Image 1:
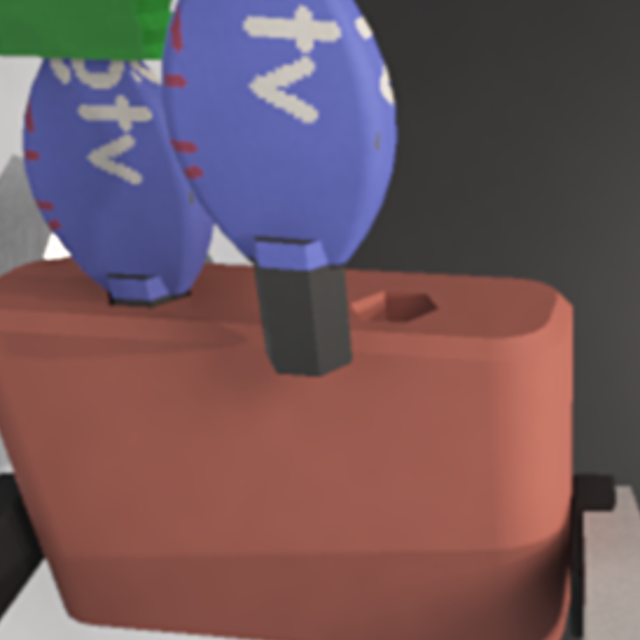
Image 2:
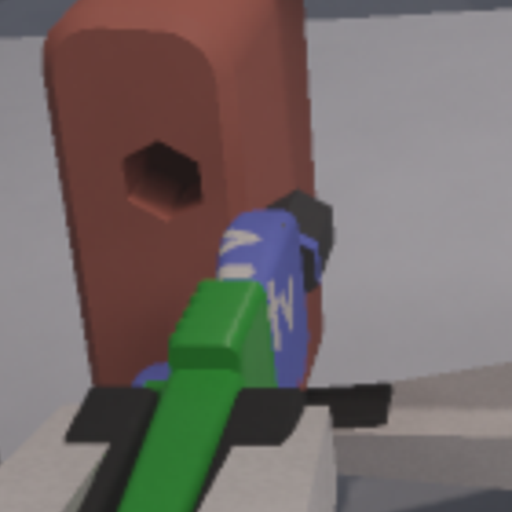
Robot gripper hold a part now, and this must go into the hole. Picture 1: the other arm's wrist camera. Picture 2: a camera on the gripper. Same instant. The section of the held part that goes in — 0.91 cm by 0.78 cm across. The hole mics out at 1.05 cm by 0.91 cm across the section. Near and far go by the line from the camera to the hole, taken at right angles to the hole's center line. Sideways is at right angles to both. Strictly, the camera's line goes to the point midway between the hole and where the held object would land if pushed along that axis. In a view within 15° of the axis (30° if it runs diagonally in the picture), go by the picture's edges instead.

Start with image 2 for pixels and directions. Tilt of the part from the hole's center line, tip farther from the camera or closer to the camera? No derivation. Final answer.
farther

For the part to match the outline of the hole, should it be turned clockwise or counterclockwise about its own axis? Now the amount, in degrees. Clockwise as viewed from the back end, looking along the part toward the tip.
clockwise, 2 degrees

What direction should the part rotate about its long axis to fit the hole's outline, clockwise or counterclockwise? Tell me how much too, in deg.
clockwise, 2 degrees
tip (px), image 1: (309, 359)
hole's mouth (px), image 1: (394, 306)
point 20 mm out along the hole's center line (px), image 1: (376, 123)
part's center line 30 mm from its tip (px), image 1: (271, 35)
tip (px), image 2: (301, 222)
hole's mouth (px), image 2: (162, 181)
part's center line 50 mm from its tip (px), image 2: (209, 436)
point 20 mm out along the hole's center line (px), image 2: (116, 257)
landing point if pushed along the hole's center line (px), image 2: (301, 221)
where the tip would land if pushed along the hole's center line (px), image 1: (309, 362)

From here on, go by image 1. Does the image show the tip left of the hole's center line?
yes

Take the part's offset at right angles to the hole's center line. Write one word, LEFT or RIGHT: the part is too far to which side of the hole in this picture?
LEFT

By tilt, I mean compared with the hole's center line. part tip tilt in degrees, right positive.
-2
